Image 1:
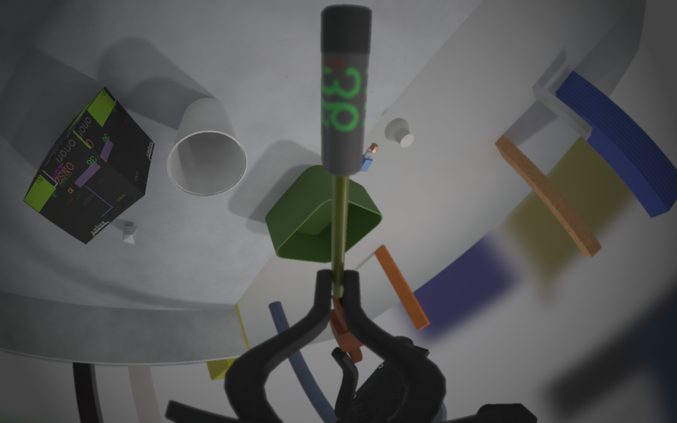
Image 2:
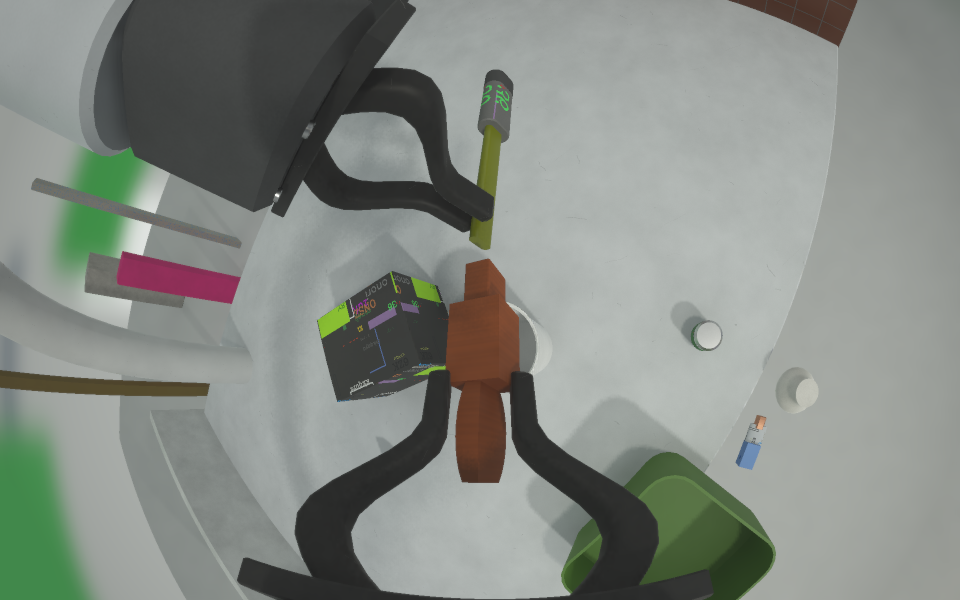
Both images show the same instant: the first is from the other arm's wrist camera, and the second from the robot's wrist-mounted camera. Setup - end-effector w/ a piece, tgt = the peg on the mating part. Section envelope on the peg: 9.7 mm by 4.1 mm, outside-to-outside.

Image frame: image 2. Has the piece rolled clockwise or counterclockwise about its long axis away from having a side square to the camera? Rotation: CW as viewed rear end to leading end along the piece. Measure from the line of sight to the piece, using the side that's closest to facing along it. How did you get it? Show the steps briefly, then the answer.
Across its leading end, its midline runs from (474, 274) to (497, 268)
Square to the camera, that would run from (473, 271) to (498, 271)
So it's rolled about 25° counterclockwise
Answer: counterclockwise
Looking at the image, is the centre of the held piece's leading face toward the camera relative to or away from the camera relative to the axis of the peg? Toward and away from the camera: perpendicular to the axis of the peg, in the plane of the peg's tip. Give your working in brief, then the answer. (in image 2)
Image 2: leading end at (486, 271), peg at (479, 243)
Image 1: leading end at (344, 302), peg at (336, 289)
Let g be the gap along the axis, d the offset away from image 2's camera, and s the offset to the right in image 2
s ≈ 3.2 mm
In image 2 it looks 9.0 mm out along the axis: 0.86 g + 0.52 d - 0.01 s = 9.0
In image 1 it looks 6.4 mm out along the axis: 0.59 g - 0.49 d - 0.64 s = 6.4
Solving: g = 12.1 mm, d = -2.7 mm
Answer: toward
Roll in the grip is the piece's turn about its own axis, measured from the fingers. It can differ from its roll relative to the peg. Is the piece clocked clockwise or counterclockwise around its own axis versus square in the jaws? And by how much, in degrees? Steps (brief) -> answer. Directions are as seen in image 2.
Across its leading end, its midline runs from (474, 274) to (497, 268)
Square in the fingers, that would run from (473, 271) to (498, 271)
So it's rolled about 25° counterclockwise
Answer: counterclockwise, 25°
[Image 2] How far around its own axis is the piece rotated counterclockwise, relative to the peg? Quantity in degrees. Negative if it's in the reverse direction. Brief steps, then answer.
Across its leading end, its midline runs from (474, 274) to (497, 268)
Matched to the peg, that would run from (476, 275) to (496, 267)
So it's rolled about 14° clockwise
Answer: -14
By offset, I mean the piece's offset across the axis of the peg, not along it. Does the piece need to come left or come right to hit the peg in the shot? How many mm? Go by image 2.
Left, 3.2 mm
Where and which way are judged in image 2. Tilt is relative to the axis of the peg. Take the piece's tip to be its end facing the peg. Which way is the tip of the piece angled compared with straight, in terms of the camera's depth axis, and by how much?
Away from the camera, 6°
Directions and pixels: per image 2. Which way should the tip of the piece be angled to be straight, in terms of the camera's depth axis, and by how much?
Toward the camera, 6°
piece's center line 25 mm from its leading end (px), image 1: (348, 326)
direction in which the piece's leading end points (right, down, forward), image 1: [-0.10, -0.81, -0.58]
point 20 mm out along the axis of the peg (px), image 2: (473, 295)
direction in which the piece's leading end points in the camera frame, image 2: [0.02, -0.88, 0.47]
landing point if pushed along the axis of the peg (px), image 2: (489, 240)
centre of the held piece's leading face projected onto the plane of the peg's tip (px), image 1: (345, 287)
